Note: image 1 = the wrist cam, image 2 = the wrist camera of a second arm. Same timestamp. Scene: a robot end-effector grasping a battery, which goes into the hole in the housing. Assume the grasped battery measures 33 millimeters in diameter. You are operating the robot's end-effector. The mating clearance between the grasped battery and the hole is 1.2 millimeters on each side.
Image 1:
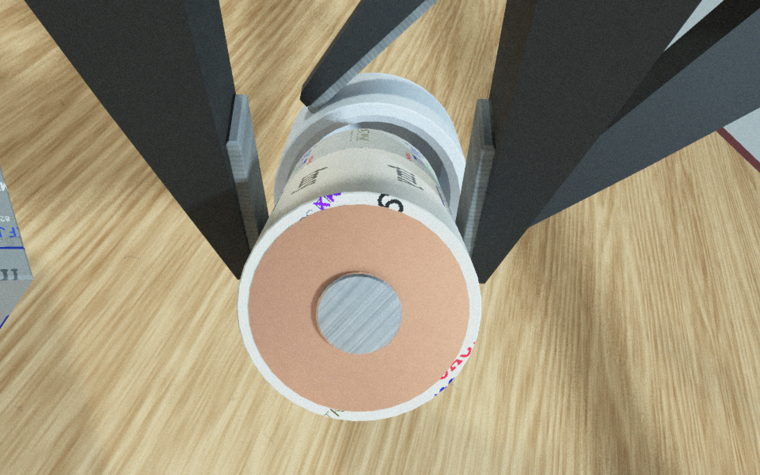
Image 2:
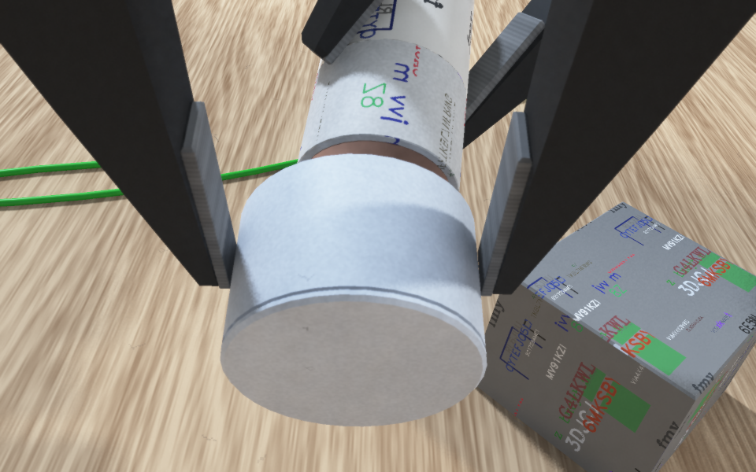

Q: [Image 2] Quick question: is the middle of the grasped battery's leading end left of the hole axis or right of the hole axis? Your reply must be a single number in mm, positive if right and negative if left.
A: 3.5

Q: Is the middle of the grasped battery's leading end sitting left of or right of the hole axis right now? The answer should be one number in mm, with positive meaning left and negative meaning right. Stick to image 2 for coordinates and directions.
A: -3.5

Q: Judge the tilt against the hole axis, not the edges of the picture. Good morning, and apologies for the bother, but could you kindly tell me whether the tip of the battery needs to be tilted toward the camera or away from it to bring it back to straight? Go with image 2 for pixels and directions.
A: Toward

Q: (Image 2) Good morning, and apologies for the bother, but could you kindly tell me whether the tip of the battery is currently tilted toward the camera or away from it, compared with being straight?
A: Away

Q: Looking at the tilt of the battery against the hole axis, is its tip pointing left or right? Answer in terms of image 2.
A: left

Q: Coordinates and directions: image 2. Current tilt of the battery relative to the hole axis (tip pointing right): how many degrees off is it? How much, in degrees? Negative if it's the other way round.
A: -6

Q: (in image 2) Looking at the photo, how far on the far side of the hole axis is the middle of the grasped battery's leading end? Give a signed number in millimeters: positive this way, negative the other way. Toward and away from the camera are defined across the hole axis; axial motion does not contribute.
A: -0.6
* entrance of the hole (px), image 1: (372, 200)
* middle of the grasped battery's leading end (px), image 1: (363, 206)
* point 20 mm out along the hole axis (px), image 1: (372, 237)
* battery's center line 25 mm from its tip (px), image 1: (362, 239)
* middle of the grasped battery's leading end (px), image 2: (376, 188)
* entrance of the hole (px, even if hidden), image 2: (357, 234)
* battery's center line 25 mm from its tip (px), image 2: (390, 95)
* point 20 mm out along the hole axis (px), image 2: (360, 158)
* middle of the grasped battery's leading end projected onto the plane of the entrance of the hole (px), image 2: (375, 232)
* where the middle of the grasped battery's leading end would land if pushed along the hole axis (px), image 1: (364, 187)

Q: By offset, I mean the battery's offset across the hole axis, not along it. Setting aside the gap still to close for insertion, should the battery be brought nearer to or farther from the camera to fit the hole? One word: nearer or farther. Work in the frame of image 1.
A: farther

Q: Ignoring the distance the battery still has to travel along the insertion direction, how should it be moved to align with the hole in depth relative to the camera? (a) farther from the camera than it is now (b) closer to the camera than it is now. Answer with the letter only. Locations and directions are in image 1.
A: a
